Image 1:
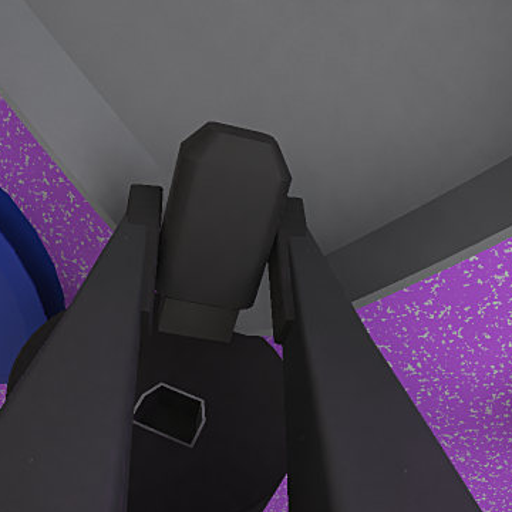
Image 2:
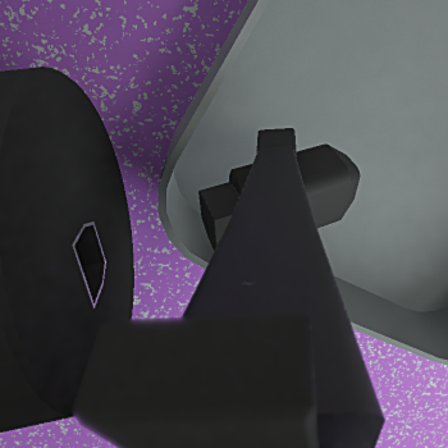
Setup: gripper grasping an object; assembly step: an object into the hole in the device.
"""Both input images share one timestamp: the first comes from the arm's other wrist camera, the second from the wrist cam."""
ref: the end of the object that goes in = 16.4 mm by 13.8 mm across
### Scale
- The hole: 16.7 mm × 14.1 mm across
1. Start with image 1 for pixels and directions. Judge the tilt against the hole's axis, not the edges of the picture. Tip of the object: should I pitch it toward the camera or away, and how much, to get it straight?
Away, 15°
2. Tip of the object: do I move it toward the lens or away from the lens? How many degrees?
Away from the lens, 15°
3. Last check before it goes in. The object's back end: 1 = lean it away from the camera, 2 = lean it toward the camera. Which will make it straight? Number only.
2
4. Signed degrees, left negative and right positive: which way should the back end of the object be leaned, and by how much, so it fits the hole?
-2°
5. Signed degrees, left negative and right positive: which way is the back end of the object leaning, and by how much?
+2°
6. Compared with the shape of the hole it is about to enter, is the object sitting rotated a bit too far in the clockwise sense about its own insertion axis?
No
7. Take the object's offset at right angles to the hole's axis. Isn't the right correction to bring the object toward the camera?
Yes
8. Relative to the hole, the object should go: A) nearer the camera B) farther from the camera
A
